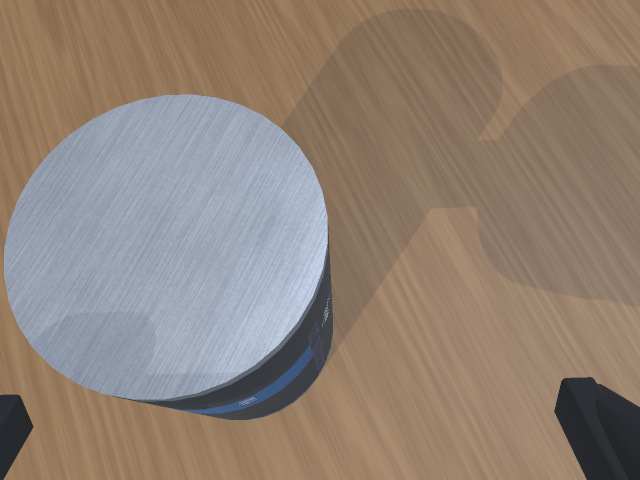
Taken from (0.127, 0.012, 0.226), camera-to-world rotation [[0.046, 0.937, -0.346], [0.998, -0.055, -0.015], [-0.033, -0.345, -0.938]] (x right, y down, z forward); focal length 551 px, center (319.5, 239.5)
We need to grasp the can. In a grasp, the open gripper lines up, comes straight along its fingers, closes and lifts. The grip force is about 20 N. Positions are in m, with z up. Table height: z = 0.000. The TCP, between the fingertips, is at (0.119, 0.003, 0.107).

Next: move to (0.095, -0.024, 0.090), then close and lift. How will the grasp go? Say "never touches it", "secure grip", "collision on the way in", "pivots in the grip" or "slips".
secure grip
